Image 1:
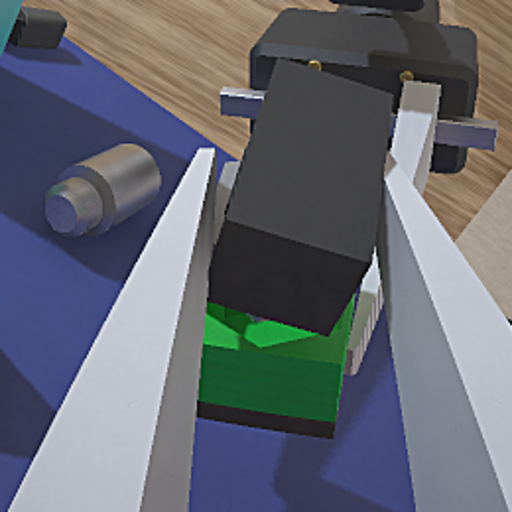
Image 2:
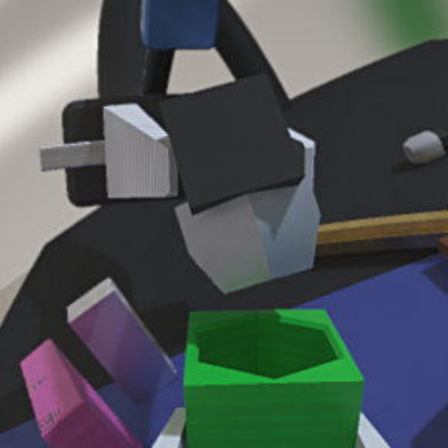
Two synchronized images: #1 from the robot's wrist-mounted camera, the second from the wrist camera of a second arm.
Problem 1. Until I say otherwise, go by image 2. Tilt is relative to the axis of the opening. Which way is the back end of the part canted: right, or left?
It's canted left.
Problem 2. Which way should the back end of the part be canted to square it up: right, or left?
It should be canted right.
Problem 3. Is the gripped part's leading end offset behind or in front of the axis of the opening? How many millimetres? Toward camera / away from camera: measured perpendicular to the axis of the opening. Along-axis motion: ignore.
behind, 7.6 mm
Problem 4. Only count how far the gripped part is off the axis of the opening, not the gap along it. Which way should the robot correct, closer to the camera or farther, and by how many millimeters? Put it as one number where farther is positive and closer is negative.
-7.6 mm
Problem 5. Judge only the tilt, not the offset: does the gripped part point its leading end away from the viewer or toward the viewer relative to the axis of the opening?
toward
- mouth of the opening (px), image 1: (276, 293)
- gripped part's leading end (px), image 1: (265, 274)
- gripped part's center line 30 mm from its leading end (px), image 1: (306, 182)
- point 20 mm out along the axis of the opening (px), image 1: (277, 214)
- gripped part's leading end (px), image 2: (266, 281)
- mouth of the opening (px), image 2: (265, 340)
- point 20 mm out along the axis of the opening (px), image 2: (267, 246)
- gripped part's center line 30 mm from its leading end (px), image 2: (224, 150)
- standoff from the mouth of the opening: 10.6 mm
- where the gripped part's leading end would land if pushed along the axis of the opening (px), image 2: (265, 327)
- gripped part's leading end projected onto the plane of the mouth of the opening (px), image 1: (265, 315)
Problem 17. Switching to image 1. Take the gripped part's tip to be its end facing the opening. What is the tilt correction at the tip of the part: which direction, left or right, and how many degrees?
Right, 12°
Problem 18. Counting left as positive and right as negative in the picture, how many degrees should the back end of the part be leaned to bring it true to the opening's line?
12°
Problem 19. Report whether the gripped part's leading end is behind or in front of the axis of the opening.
in front
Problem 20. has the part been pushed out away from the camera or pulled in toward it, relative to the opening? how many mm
pulled in toward the camera, 7.3 mm
